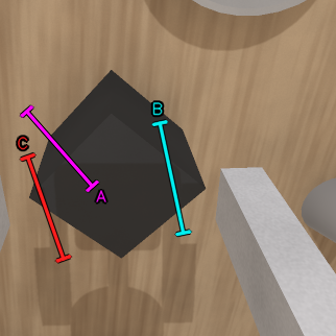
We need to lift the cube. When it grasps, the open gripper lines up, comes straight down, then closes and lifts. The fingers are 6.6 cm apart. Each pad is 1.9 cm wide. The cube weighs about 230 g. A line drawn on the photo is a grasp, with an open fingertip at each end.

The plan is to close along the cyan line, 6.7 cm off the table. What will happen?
The fingers miss it, and close on air.
